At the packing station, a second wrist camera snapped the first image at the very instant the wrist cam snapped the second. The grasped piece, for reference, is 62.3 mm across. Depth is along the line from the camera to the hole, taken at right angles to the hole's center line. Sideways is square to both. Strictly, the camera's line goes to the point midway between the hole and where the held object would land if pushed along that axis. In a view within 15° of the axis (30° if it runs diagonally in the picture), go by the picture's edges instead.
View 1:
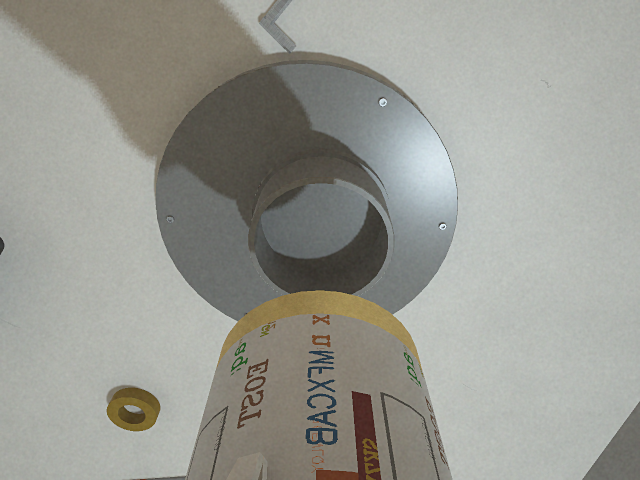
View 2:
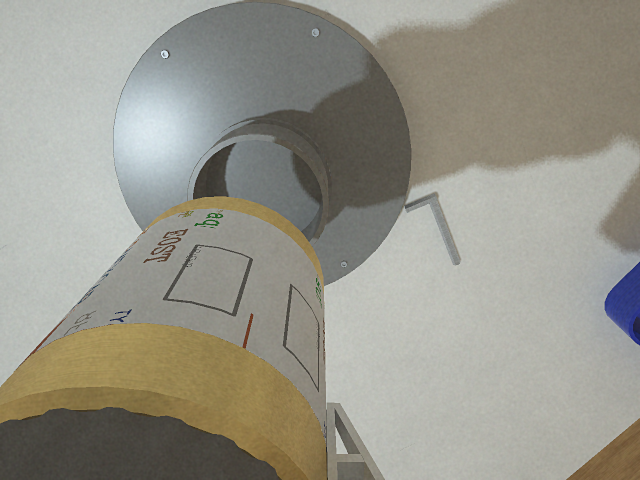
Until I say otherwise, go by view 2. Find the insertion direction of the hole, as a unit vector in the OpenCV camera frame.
[0.00, -0.40, 0.92]

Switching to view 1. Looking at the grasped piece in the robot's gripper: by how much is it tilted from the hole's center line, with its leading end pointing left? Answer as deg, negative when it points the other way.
0

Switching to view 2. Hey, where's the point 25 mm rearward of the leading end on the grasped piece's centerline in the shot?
[212, 330]

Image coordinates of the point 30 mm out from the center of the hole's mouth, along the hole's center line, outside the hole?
[249, 228]

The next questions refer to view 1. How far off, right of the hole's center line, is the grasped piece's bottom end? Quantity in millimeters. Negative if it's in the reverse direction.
-0.2

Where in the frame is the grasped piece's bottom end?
[319, 368]

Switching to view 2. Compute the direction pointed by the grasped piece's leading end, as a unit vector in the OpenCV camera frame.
[0.00, -0.41, 0.91]

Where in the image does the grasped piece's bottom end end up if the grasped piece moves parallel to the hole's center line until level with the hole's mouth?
[259, 205]

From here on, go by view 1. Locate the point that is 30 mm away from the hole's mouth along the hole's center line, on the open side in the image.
[320, 281]

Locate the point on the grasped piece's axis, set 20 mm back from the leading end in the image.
[318, 420]

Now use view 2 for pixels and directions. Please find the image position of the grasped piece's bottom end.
[228, 285]

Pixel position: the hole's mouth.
[258, 205]

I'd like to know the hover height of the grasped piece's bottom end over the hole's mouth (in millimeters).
79.7 mm

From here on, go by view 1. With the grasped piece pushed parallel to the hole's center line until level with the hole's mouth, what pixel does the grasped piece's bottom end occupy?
[320, 245]

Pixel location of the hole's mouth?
[321, 246]

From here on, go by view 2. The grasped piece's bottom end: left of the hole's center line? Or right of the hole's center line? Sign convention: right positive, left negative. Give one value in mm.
0.5

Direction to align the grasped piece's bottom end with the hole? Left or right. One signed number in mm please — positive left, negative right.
0.5
